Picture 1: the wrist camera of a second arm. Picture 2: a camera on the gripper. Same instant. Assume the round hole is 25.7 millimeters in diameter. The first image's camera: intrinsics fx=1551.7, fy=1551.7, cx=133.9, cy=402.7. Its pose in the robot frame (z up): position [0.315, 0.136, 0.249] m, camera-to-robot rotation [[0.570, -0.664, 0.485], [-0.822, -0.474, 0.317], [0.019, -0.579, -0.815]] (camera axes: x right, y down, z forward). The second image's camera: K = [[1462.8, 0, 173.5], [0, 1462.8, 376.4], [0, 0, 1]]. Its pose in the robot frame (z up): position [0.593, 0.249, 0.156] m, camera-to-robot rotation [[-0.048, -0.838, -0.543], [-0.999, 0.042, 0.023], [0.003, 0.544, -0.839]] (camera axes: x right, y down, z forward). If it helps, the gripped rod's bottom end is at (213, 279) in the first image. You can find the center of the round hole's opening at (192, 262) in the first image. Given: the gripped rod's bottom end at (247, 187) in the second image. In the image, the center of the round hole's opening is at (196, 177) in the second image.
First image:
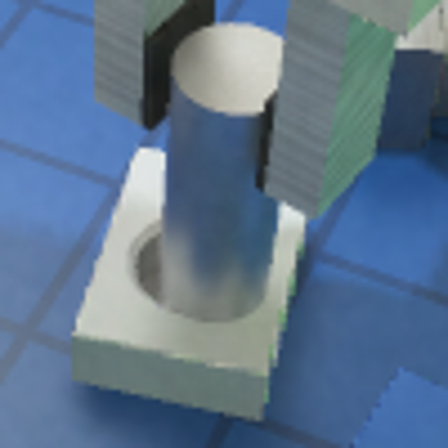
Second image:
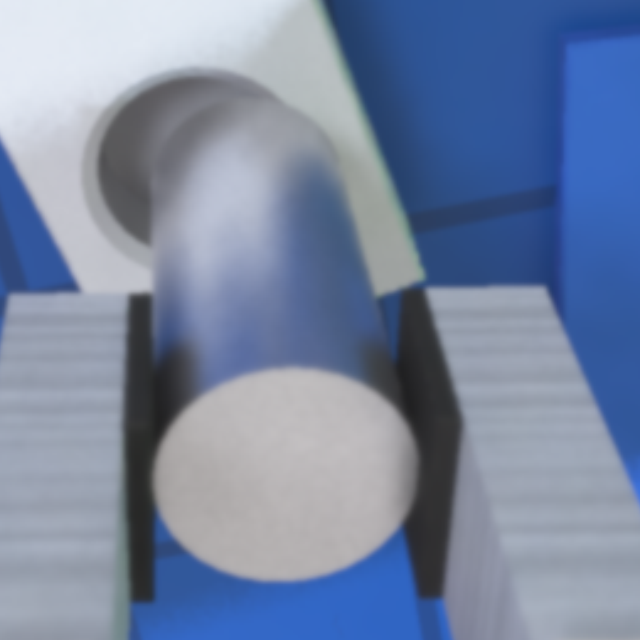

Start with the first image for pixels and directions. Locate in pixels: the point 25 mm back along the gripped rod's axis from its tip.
(221, 202)

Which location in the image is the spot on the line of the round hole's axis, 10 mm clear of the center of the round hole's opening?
(195, 232)

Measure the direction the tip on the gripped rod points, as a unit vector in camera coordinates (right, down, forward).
[-0.03, 0.57, 0.82]

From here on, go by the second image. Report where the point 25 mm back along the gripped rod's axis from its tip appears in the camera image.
(259, 282)

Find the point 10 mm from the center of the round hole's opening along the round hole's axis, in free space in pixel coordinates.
(197, 211)

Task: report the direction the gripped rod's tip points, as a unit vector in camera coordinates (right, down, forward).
[-0.02, -0.54, 0.84]

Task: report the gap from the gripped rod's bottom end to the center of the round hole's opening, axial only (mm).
0

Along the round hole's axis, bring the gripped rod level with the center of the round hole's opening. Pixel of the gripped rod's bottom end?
(246, 186)

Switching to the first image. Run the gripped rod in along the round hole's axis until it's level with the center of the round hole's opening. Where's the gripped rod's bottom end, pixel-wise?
(213, 280)

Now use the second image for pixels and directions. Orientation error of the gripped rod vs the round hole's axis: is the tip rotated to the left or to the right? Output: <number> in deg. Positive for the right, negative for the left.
-1

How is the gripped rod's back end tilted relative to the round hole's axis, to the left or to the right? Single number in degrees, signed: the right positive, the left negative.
+1

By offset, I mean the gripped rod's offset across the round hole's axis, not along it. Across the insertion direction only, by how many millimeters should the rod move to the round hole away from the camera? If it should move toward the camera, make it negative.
-2 mm
